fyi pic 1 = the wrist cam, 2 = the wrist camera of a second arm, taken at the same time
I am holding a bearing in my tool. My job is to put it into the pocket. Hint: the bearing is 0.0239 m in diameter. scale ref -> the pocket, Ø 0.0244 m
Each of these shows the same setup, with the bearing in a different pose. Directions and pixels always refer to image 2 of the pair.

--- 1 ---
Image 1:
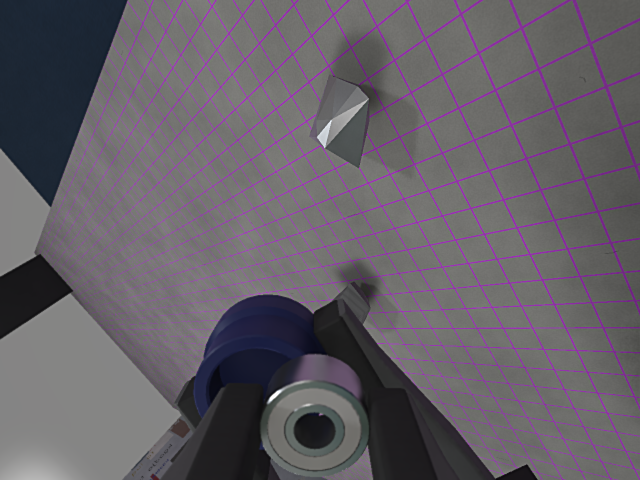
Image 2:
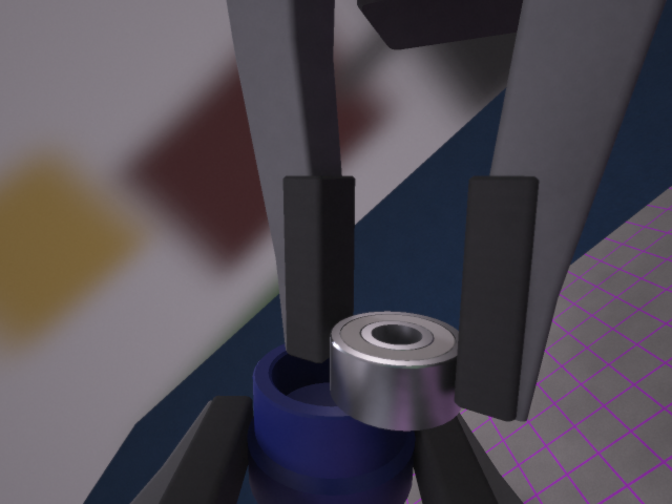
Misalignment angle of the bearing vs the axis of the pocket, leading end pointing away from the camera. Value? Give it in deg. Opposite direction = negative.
-1.2
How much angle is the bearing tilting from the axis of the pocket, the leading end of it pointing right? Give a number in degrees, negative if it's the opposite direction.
0.7
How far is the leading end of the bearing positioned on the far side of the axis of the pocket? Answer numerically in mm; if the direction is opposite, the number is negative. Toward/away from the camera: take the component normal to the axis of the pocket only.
-6.7
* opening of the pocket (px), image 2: (332, 368)
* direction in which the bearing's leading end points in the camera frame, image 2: [0.00, 0.98, 0.19]

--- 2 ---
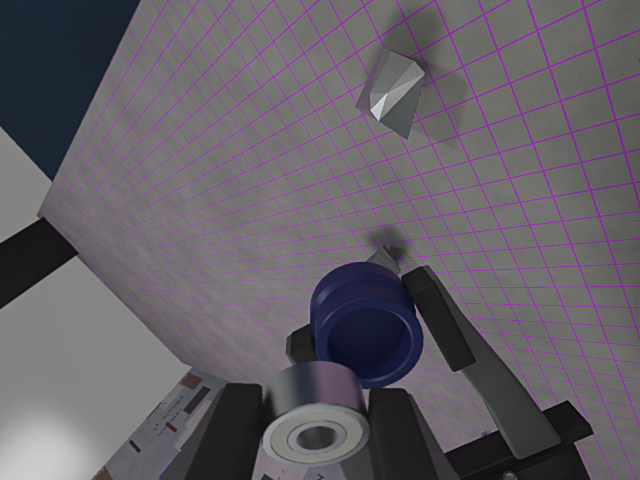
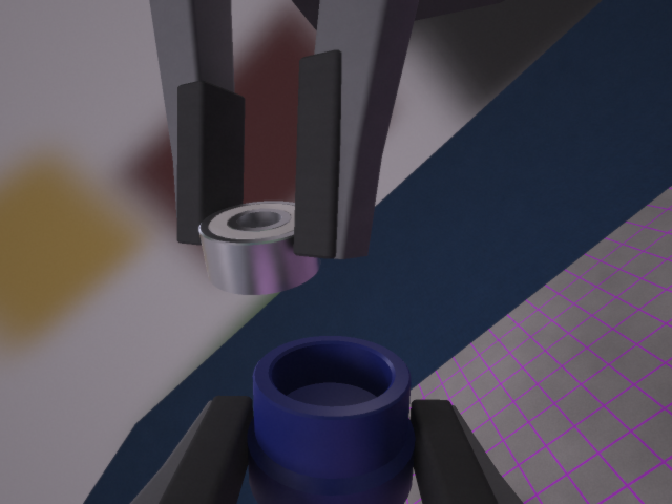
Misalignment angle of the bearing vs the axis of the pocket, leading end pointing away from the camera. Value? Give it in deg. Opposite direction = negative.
13.1
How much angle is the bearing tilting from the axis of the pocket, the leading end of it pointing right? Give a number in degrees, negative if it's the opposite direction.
4.0
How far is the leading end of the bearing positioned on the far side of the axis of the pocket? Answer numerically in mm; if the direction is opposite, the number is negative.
9.9
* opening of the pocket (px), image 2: (332, 368)
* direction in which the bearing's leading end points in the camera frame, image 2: [0.04, 0.90, 0.43]

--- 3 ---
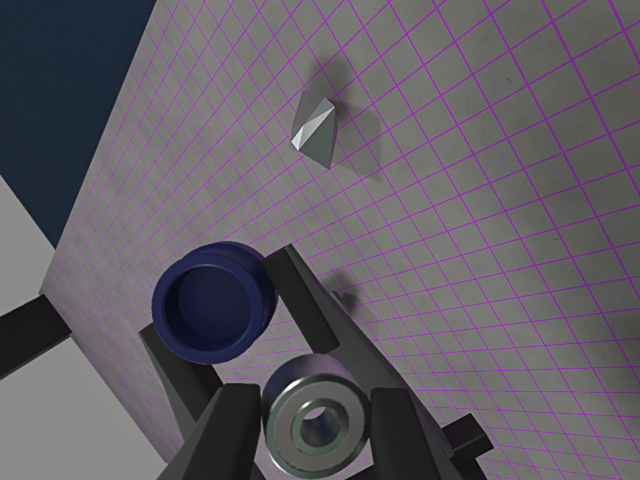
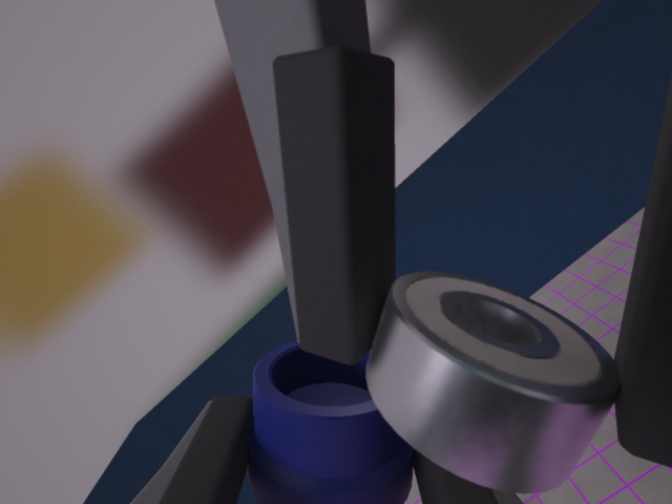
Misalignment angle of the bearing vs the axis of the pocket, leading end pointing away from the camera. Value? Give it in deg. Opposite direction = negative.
6.8
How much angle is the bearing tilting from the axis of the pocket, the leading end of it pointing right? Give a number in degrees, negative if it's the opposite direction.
-13.1
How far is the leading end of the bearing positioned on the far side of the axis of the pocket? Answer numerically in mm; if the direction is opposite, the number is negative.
-28.1
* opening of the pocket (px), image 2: (332, 368)
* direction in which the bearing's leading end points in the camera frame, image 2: [-0.22, 0.91, 0.34]

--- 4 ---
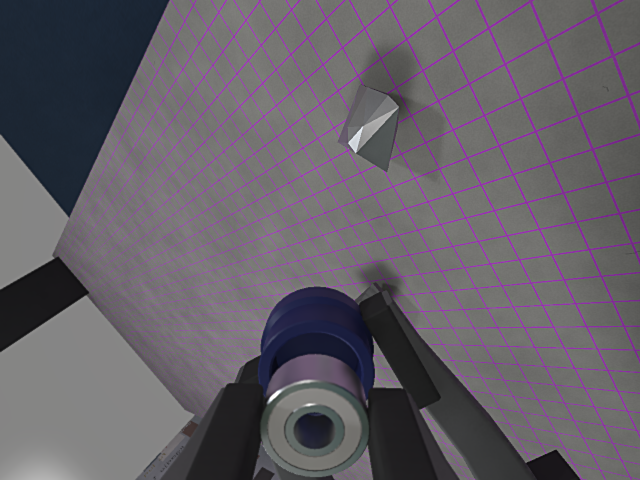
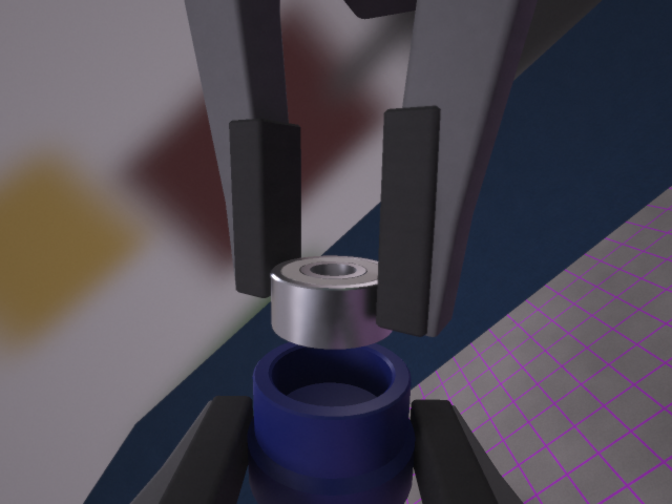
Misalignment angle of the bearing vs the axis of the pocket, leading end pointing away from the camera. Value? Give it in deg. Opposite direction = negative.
0.0
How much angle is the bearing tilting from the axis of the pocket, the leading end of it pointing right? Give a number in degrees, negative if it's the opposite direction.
0.0
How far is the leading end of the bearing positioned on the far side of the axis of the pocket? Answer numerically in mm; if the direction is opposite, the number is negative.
0.0
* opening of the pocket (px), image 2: (332, 368)
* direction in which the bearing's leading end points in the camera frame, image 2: [-0.01, 0.98, 0.21]

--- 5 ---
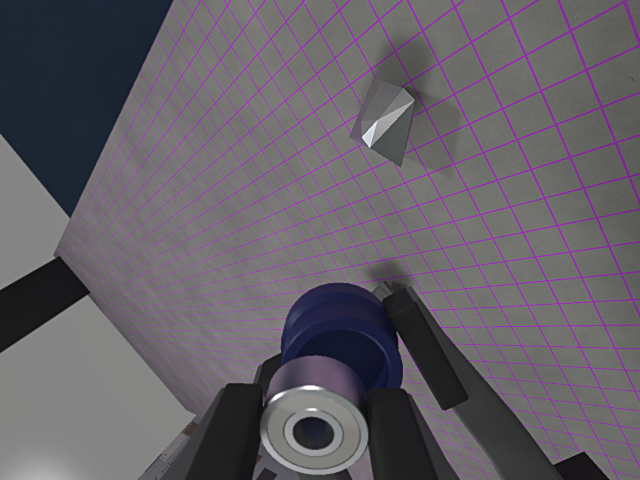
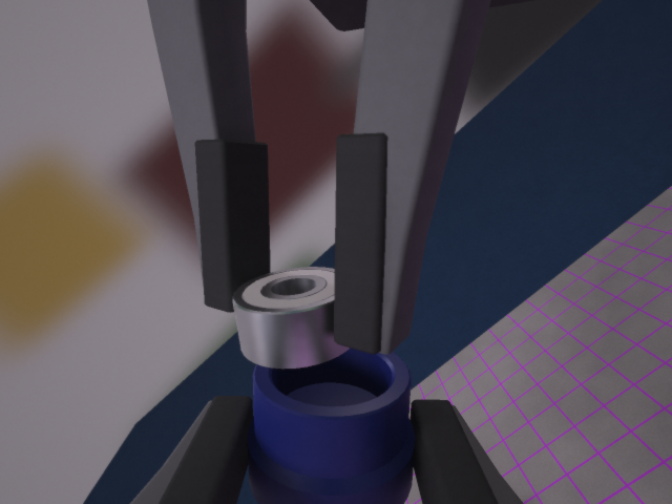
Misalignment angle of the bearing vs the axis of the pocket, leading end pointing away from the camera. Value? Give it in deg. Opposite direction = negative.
3.3
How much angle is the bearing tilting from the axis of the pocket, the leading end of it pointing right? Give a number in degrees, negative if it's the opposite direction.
6.4
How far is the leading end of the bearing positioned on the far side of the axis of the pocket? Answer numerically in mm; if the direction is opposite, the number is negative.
1.5
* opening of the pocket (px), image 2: (332, 368)
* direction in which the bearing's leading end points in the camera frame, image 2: [0.10, 0.96, 0.27]

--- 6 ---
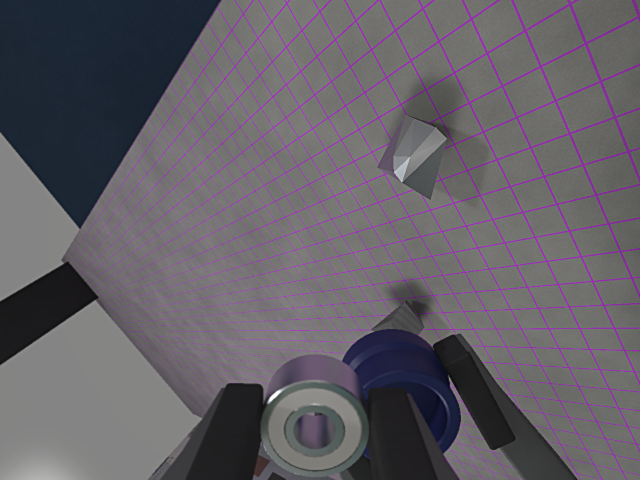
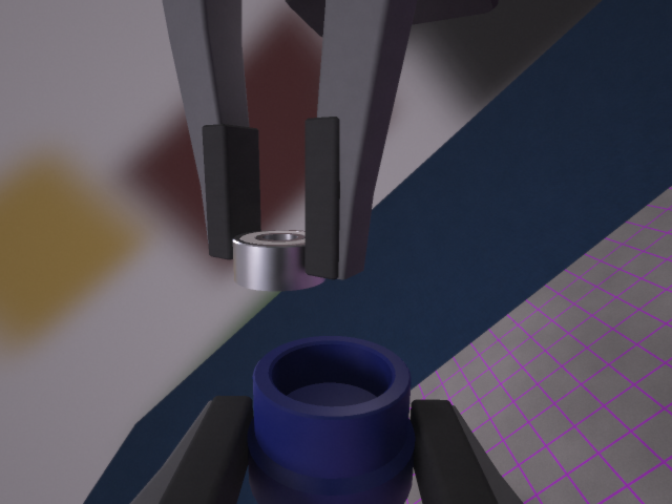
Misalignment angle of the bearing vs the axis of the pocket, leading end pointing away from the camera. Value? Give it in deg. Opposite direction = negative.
0.0
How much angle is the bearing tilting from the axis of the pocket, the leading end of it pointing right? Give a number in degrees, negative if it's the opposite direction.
0.0
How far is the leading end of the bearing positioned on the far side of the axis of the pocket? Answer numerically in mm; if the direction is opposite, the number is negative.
26.4
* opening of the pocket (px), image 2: (332, 368)
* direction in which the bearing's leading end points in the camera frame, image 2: [-0.01, 0.98, 0.21]
